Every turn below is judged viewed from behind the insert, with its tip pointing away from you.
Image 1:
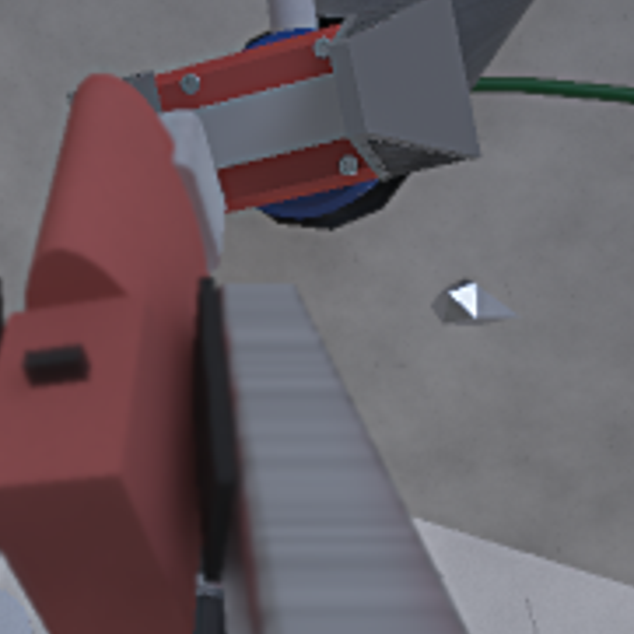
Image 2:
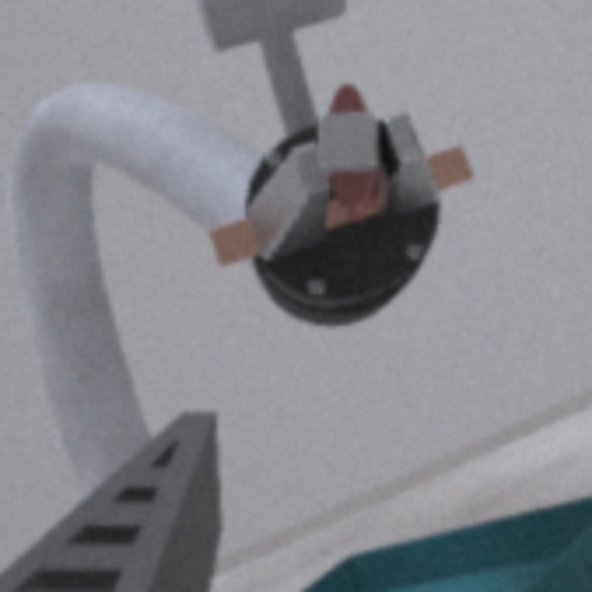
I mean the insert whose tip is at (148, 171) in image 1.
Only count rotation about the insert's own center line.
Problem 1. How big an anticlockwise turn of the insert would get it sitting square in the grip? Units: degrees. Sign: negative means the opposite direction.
-17
